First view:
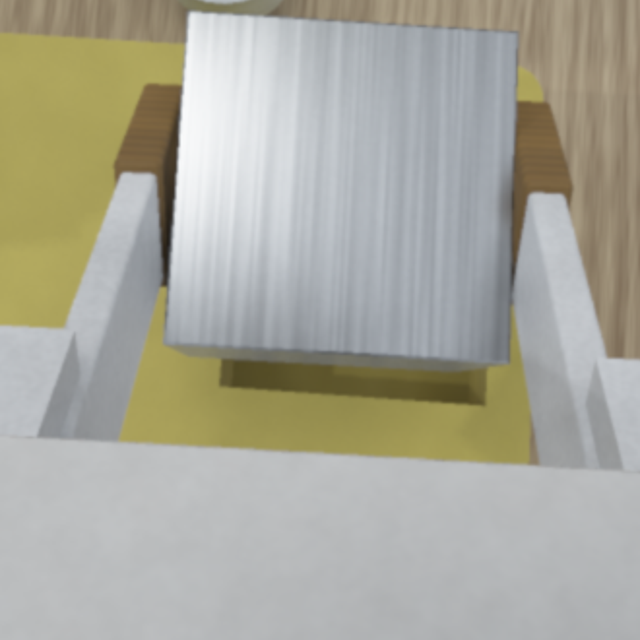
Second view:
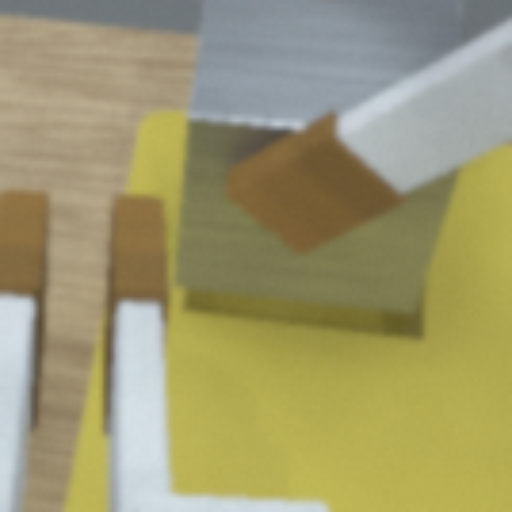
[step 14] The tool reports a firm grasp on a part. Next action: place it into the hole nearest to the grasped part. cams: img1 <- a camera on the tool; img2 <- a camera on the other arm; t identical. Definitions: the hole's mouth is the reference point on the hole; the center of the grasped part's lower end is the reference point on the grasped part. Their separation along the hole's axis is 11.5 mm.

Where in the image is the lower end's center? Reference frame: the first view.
[329, 232]

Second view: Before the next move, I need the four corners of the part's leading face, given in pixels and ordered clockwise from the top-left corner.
[195, 128], [412, 148], [413, 314], [173, 288]

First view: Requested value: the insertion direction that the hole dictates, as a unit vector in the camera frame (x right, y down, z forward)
[0.02, 0.15, 0.99]

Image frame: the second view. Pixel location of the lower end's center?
[297, 215]

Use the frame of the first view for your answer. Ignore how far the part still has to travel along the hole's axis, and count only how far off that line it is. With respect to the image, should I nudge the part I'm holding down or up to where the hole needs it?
down

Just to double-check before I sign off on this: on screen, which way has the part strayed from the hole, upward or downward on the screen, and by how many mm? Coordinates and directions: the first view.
Upward, 3.7 mm

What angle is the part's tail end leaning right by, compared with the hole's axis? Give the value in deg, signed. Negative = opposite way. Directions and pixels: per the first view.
3

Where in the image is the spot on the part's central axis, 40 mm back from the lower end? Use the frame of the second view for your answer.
[329, 46]

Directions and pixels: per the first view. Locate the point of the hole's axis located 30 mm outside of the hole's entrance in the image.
[365, 238]

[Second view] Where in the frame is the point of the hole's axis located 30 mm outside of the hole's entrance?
[331, 126]

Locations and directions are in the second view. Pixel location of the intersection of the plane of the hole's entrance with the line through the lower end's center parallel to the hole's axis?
[290, 254]

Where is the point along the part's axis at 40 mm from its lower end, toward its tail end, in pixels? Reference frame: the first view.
[345, 185]

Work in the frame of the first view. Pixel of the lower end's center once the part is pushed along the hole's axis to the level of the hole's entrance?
[329, 242]

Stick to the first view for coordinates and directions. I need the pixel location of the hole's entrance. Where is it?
[360, 264]

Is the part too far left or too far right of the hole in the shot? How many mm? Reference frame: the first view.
Left, 5.4 mm

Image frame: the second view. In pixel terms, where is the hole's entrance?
[309, 234]

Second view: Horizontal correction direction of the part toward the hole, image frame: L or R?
R

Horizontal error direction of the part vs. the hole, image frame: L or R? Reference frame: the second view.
L
